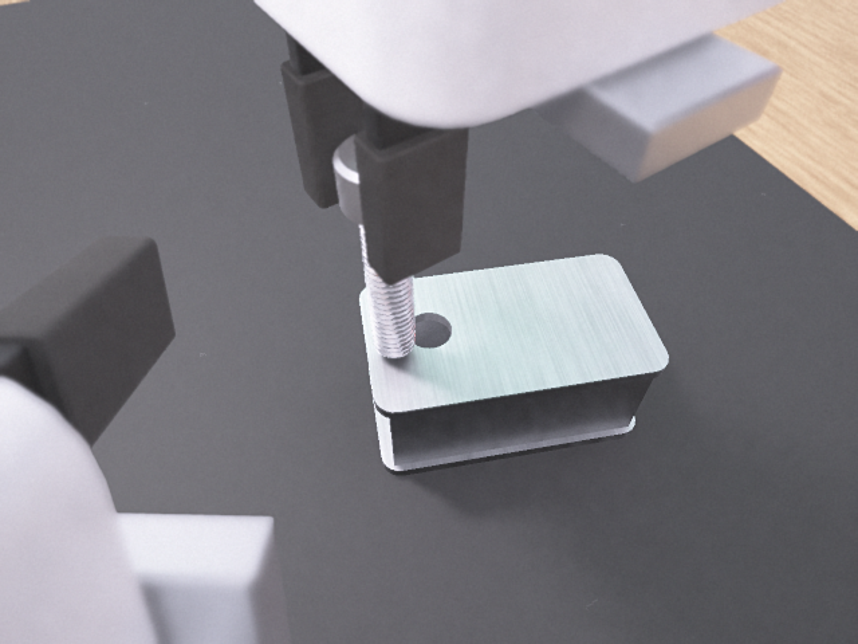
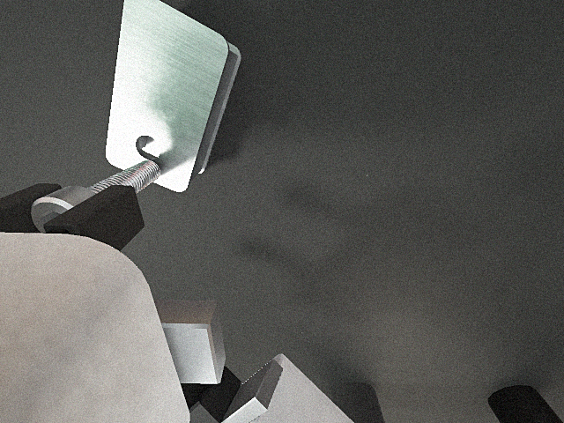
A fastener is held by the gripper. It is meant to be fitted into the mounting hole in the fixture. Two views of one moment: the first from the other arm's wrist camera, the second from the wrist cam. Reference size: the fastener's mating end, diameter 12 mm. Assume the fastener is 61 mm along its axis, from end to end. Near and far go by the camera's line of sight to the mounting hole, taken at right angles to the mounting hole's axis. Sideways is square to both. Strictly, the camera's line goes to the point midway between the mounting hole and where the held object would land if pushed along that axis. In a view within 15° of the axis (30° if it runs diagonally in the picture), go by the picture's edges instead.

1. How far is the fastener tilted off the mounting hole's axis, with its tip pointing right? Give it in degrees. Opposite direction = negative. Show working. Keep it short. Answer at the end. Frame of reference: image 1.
Tip at (394,341)
20 mm back along its center line: (390,292)
If it were straight, that would be at (391,293)
The difference has a component of 0.5 px left
At about 3.99 px/mm, that's 0.5 / 3.99 = 0.1 mm
Its rear end leans asin(0.1 / 20) = 0° that way
So: 0
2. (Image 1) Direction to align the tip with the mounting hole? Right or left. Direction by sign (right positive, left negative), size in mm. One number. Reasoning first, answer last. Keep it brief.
Tip at (394,341), mounting hole at (429,330)
Gap along the axis ≈ 2.8 mm
Pushed straight in, it lands at (395,348)
Its miss has a component of 34.7 px left
Scale that way ≈ 3.52 px/mm
Offset = 34.7 / 3.52 = 9.9 mm
So: 9.9
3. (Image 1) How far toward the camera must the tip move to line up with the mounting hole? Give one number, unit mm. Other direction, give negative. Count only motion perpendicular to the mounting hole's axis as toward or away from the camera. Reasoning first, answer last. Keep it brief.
Image 1: tip at (394,341), mounting hole at (429,330)
Image 2: tip at (150,170), mounting hole at (147,147)
Let g be the gap along the axis, d the offset away from image 1's camera, and s the offset to the right in image 1
s ≈ -9.8 mm
In image 1 it looks -3.3 mm out along the axis: 0.62 g + 0.78 d + 0.04 s = -3.3
In image 2 it looks 10.6 mm across the axis (down is positive): -0.81 d - 0.58 s = 10.6
Solving: g = 2.9 mm, d = -6.1 mm
So: -6.1
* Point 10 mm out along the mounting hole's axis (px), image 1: (429,307)
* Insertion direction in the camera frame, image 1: [0.00, 0.63, 0.78]
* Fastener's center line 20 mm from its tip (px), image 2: (129,182)
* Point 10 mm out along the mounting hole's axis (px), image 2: (138,152)
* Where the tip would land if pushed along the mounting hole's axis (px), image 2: (152,168)
